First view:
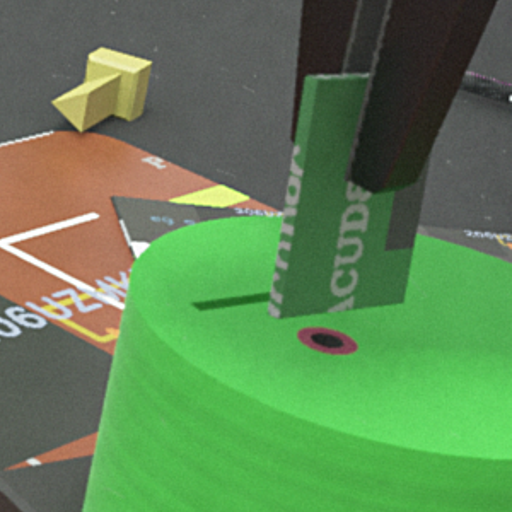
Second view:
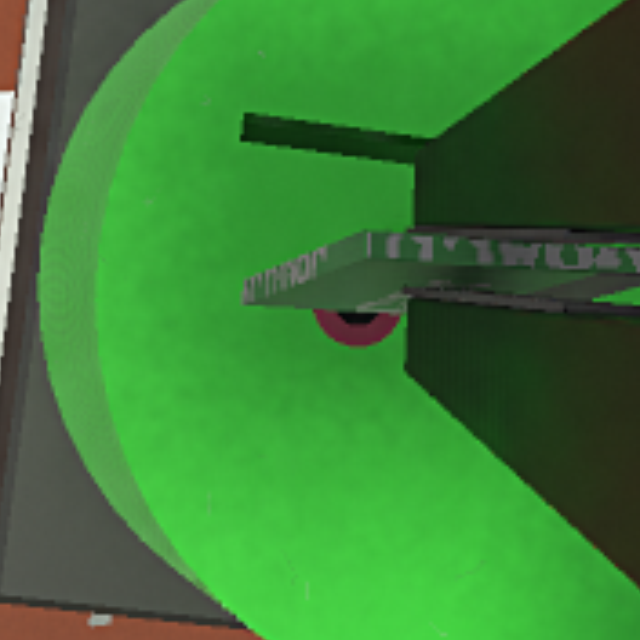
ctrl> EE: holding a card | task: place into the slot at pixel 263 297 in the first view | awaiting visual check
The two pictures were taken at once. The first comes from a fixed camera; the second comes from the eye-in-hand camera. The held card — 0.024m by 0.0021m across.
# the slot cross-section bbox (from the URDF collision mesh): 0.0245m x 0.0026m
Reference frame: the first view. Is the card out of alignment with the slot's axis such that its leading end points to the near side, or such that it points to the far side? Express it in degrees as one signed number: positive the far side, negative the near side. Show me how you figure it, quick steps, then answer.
Leading end at (336, 309)
10 mm back along its center line: (349, 237)
If it were straight, that would be at (353, 241)
The difference has a component of 3.8 px to the far side
At about 2.74 px/mm, that's 3.8 / 2.74 = 1.4 mm
Its rear end leans asin(1.4 / 10) = 8° that way, so its leading end points to the near side
Answer: -8
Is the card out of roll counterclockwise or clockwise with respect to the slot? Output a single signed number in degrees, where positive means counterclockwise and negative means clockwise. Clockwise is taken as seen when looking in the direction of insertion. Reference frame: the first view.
4
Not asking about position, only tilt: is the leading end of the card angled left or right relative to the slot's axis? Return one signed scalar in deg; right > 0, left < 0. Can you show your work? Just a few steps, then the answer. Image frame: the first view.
Leading end at (336, 309)
10 mm back along its center line: (349, 237)
If it were straight, that would be at (353, 241)
The difference has a component of 5.4 px left
At about 7.77 px/mm, that's 5.4 / 7.77 = 0.7 mm
Its rear end leans asin(0.7 / 10) = 4° that way, so its leading end points right
Answer: 4
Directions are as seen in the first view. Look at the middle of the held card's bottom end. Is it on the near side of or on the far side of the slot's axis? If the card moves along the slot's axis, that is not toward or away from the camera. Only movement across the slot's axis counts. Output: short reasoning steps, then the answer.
The first view: leading end at (336, 309), slot at (263, 297)
The second view: leading end at (376, 301), slot at (377, 145)
Let g be the gap along the axis, d the offset away from the first view's camera, and s the offset to the right in the first view
s ≈ 9.9 mm
In the first view it looks 0.6 mm out along the axis: 0.92 g + 0.4 d - 0.01 s = 0.6
In the second view it looks -1.6 mm out along the axis: 0.27 g + 0.83 d + 0.49 s = -1.6
Solving: g = 4.8 mm, d = -9.3 mm
Answer: Near side
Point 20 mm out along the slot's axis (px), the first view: (294, 166)
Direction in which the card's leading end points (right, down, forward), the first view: [-0.09, 0.95, 0.29]
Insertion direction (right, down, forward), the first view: [-0.11, 0.89, 0.43]
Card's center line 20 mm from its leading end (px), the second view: (461, 273)
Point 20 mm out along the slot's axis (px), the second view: (444, 137)
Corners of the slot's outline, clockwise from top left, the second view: (243, 111), (511, 149), (508, 178), (240, 141)
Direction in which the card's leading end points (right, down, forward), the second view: [-0.22, 0.17, 0.96]
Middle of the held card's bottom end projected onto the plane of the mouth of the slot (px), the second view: (362, 299)
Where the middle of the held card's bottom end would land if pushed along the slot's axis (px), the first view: (329, 340)
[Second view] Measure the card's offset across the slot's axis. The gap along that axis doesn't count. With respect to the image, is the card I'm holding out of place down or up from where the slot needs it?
down
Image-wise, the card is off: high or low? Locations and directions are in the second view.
Low
